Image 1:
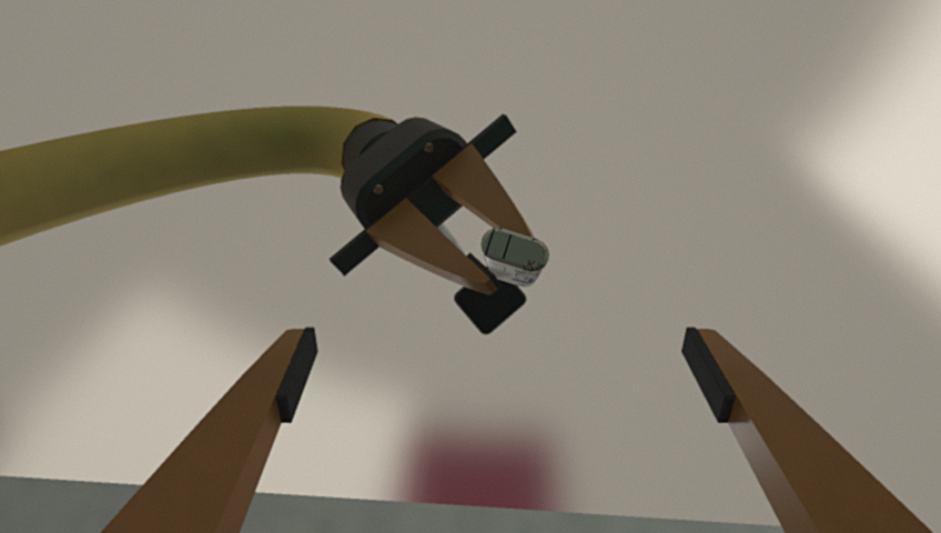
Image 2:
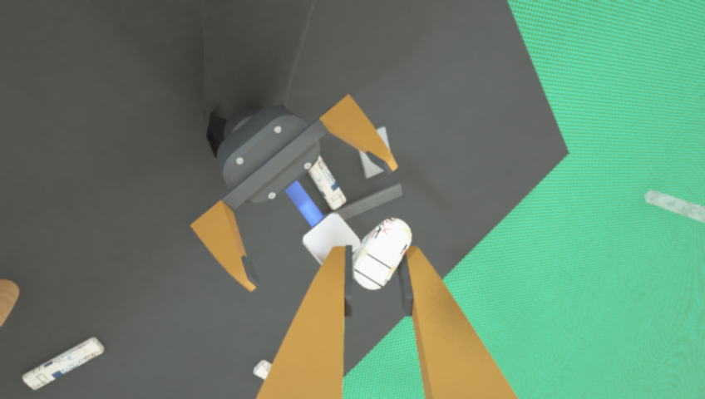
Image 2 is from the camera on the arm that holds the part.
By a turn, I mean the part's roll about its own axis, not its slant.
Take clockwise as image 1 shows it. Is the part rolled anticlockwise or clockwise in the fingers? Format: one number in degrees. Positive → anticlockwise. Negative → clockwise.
+32

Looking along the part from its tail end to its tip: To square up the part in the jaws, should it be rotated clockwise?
no
